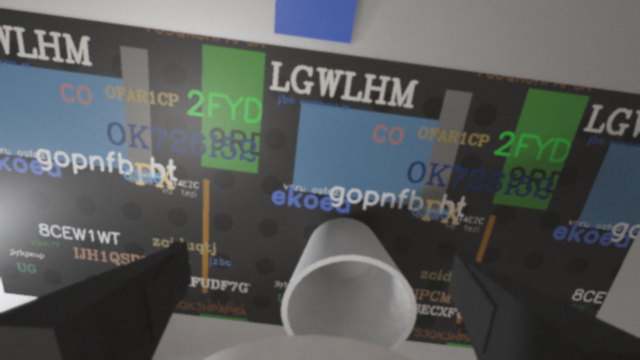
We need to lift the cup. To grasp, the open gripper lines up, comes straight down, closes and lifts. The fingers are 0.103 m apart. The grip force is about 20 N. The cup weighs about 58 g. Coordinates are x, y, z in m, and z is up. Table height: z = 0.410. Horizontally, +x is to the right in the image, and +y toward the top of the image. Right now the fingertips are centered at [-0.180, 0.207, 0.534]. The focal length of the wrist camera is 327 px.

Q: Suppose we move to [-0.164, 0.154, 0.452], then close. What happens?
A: It's held firmly, and lifts cleanly.
